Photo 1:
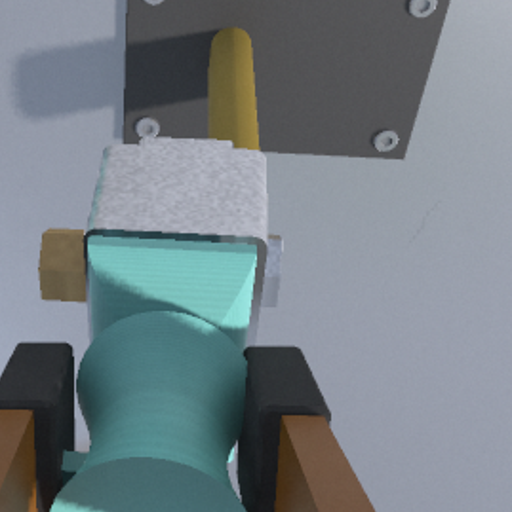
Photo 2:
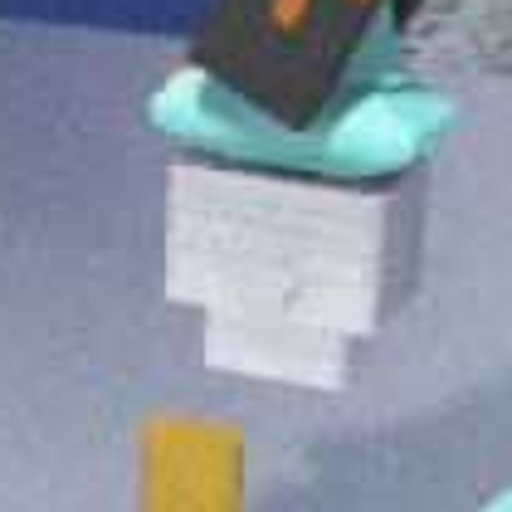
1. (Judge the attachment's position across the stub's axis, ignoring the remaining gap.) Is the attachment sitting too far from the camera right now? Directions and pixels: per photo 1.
No
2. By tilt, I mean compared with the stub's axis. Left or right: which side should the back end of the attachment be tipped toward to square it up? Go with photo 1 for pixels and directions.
Right
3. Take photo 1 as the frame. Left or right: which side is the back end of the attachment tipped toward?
Left
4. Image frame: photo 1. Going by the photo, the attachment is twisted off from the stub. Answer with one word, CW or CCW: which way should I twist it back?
CW
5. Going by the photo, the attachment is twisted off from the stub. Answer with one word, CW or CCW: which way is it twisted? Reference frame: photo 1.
CCW
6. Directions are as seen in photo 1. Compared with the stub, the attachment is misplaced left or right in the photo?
Left
